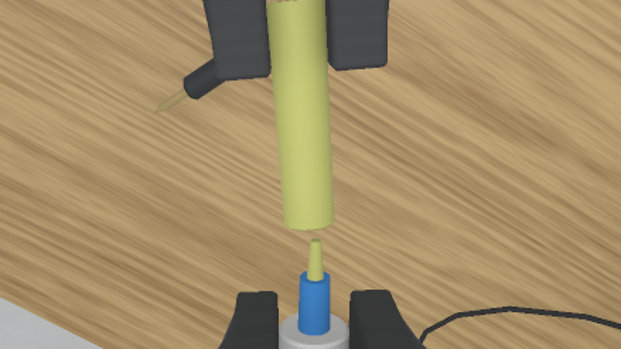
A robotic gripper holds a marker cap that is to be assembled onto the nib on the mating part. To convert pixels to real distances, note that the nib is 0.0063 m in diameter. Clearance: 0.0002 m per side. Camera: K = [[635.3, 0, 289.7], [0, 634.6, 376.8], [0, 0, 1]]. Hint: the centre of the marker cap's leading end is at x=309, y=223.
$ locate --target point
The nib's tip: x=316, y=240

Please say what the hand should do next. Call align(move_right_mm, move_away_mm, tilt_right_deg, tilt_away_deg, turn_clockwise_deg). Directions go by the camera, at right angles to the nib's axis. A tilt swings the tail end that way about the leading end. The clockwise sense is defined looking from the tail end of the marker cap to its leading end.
align(1.2, 0.1, 5, -5, 0)
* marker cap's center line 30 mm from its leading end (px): x=297, y=28
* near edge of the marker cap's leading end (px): x=309, y=231
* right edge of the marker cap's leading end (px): x=334, y=221
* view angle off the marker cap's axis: 73 degrees
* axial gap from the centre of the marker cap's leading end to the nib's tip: 3.2 mm
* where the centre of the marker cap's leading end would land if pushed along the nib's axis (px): x=309, y=240
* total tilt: 7 degrees
